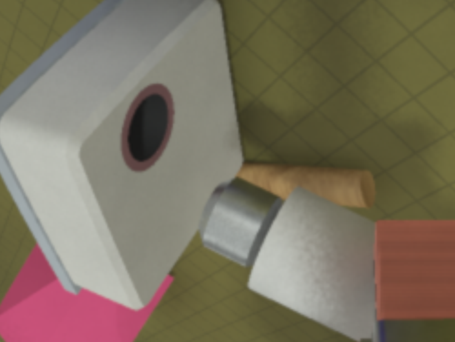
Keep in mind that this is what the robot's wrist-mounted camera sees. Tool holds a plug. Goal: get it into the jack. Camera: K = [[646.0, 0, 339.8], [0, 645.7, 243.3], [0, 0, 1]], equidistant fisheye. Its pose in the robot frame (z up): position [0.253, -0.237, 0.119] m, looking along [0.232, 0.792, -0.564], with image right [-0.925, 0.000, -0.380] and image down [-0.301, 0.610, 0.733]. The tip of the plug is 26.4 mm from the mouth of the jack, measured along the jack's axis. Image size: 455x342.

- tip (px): x=211, y=206
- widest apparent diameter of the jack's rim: 70 px
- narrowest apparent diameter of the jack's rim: 37 px
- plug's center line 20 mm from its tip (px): x=301, y=250
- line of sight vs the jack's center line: 57°
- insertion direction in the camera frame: [-0.92, -0.30, 0.23]
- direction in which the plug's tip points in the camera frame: [-0.90, -0.43, 0.03]
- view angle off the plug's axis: 77°
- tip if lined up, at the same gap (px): x=248, y=156
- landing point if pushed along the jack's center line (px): x=108, y=172
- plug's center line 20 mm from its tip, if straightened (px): x=303, y=236
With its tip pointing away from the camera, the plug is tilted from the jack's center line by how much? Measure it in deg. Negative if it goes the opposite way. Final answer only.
-11
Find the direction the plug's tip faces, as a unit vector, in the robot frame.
[0.97, -0.24, 0.01]
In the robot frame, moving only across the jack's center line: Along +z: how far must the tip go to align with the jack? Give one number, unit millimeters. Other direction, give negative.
-15.9
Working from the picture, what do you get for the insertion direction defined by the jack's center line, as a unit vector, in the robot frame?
[1.00, 0.00, 0.00]
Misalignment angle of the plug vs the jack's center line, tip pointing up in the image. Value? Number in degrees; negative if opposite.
8
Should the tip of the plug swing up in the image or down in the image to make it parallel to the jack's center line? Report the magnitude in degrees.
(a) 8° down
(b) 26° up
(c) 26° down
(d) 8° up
a
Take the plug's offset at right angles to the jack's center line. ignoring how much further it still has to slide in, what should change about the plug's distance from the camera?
make it farther
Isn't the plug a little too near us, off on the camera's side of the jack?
Yes
